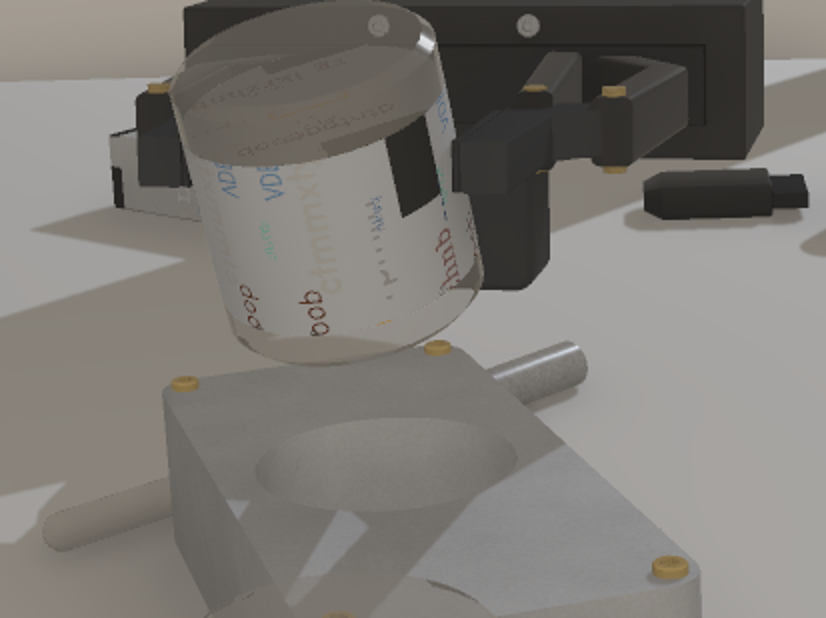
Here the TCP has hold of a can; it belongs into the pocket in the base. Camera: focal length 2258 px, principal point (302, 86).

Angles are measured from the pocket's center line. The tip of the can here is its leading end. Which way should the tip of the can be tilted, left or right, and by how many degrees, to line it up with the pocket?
Left, 8 degrees
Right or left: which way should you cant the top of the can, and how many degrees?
Right, 8 degrees
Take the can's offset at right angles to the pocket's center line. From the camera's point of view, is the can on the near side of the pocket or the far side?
The near side.
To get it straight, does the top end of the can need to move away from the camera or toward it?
Away
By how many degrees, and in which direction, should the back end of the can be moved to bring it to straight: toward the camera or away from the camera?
13°, away from the camera
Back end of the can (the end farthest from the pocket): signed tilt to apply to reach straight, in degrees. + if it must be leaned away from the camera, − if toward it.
13°
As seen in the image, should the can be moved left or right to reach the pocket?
Right
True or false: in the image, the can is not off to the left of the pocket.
False
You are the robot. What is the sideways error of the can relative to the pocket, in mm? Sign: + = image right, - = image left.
-3.3 mm
